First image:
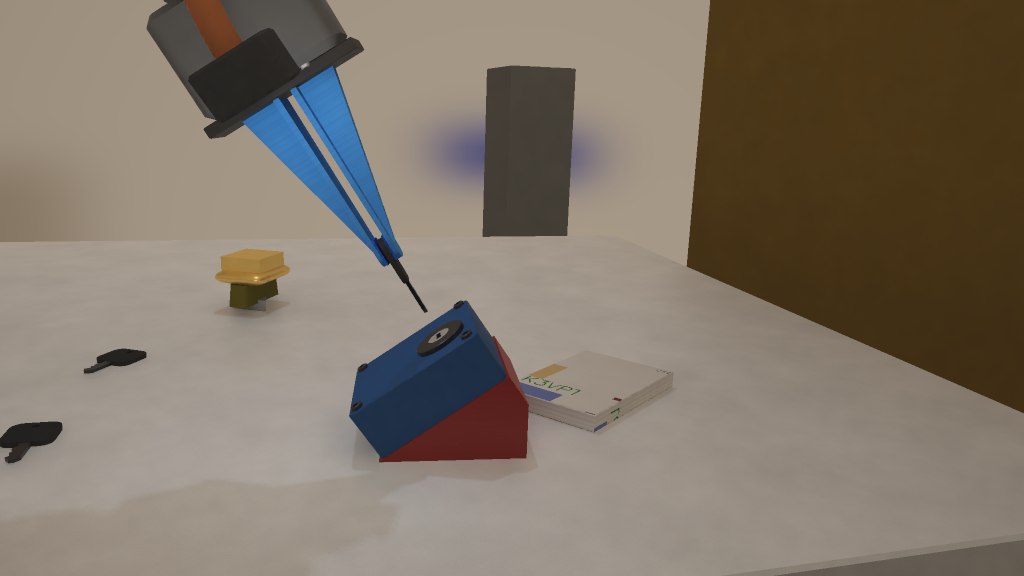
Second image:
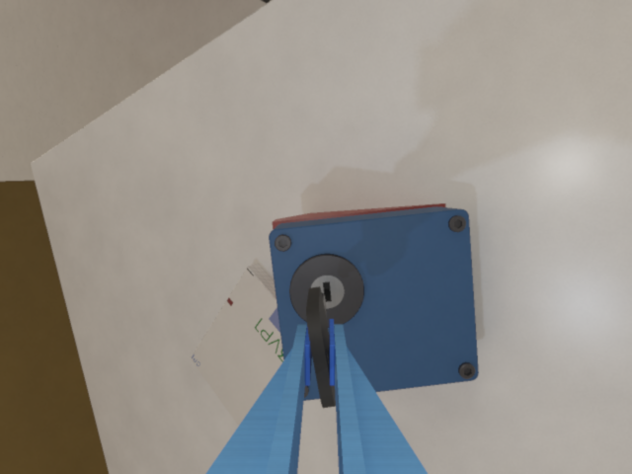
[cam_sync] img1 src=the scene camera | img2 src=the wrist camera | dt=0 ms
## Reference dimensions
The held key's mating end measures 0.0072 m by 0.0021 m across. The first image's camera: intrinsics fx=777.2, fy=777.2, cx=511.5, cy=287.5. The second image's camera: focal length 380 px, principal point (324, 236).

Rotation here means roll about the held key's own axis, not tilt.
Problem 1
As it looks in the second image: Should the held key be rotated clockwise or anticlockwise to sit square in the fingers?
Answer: clockwise

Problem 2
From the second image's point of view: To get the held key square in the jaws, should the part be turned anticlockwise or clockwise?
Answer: clockwise

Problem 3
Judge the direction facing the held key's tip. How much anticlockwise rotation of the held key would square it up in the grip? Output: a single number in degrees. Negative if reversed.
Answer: 9
